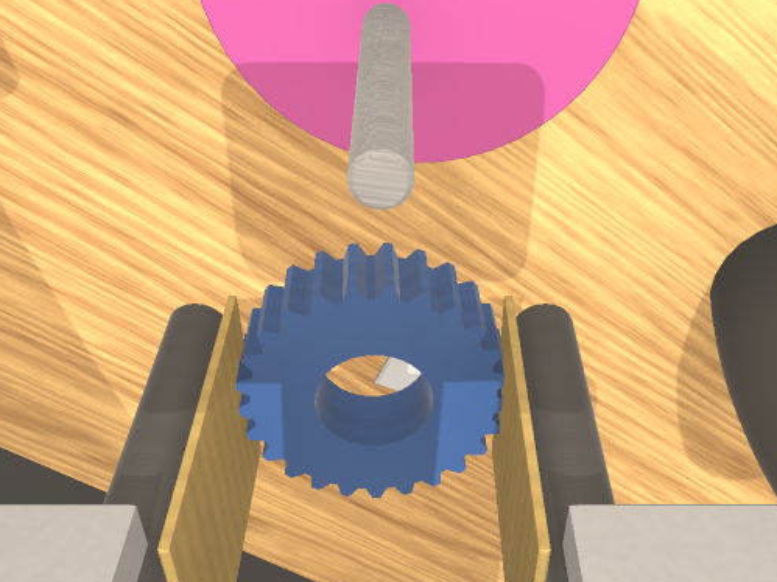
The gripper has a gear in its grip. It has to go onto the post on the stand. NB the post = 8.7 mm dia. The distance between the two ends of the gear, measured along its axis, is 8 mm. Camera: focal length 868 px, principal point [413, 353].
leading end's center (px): [373, 353]
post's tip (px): [380, 183]
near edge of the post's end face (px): [381, 158]
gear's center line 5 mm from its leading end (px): [373, 384]
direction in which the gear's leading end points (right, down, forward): [-0.05, -0.60, 0.80]
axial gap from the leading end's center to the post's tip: 30 mm
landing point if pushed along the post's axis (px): [378, 208]
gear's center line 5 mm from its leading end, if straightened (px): [372, 385]
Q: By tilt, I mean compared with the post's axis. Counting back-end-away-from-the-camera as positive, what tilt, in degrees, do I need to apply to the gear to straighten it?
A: 2 degrees
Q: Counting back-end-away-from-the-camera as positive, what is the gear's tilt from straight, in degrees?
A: -2 degrees
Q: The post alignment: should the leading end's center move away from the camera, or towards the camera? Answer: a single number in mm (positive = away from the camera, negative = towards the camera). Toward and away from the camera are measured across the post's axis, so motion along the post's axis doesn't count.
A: -4
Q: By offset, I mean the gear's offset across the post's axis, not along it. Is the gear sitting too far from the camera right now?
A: Yes
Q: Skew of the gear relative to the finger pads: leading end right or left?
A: left
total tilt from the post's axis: 3°
